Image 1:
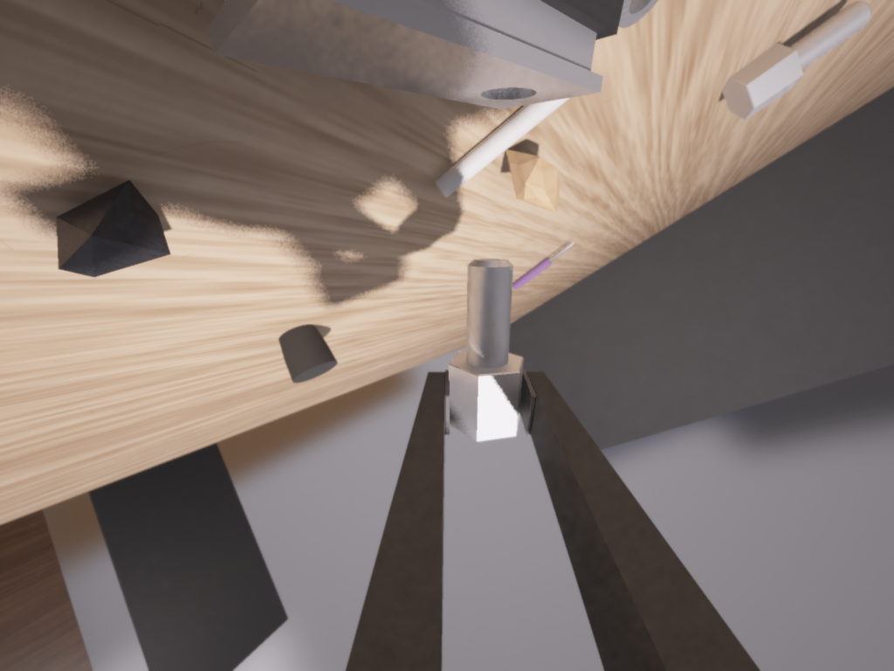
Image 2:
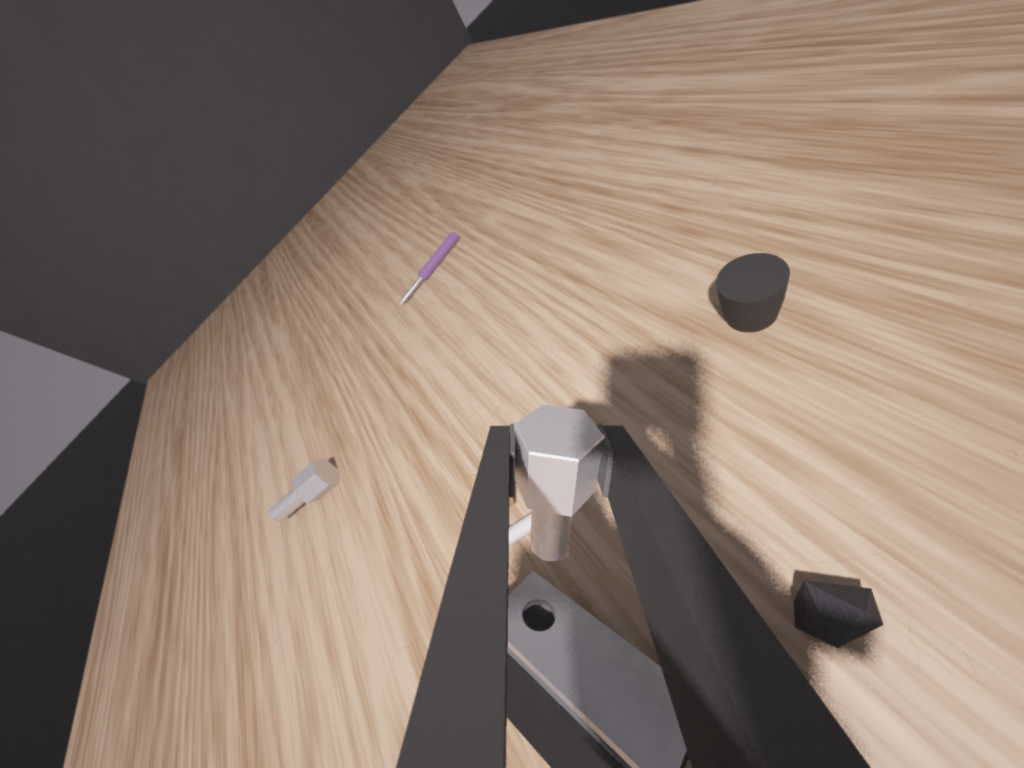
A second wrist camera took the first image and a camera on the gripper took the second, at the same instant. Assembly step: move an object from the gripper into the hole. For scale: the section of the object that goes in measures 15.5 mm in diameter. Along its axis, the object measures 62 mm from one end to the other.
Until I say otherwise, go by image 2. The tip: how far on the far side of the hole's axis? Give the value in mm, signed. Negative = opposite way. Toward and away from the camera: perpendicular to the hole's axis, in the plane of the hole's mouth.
-3

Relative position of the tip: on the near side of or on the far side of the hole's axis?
Near side

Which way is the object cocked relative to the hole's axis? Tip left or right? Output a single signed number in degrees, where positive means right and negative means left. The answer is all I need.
-1

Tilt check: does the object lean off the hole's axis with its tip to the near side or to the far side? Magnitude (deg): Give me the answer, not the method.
10° to the far side

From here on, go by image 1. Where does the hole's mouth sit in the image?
(508, 94)

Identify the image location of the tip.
(490, 259)

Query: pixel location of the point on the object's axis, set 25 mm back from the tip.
(488, 330)

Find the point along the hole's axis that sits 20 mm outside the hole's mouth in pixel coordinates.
(502, 173)

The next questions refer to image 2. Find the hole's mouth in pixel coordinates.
(538, 614)

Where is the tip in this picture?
(548, 546)

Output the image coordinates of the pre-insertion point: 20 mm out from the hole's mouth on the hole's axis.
(539, 584)

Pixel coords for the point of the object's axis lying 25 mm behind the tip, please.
(552, 505)

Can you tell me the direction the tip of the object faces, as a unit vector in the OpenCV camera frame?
[0.00, 0.84, 0.54]

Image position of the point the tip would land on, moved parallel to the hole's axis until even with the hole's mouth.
(545, 621)

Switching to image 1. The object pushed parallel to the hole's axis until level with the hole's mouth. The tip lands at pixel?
(500, 91)
